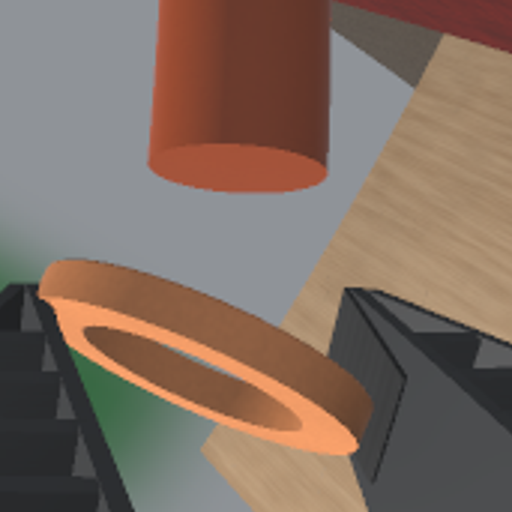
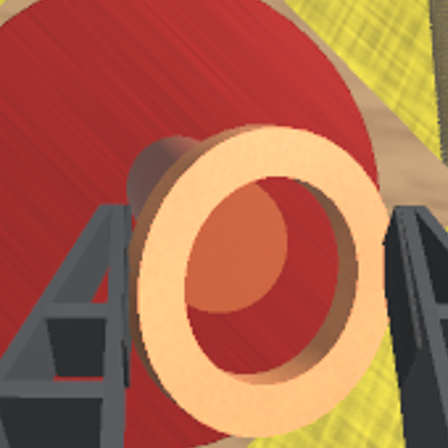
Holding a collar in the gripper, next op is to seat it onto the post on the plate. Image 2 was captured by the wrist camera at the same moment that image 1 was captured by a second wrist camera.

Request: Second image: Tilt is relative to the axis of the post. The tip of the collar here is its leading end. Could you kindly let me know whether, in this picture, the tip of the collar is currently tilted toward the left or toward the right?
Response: The tip is tilted toward the left.
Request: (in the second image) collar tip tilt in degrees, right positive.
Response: -19
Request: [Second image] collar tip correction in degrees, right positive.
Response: 19
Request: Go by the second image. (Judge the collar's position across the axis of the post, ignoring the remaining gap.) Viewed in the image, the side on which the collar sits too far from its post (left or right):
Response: Right
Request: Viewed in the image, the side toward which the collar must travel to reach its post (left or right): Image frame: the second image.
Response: Left
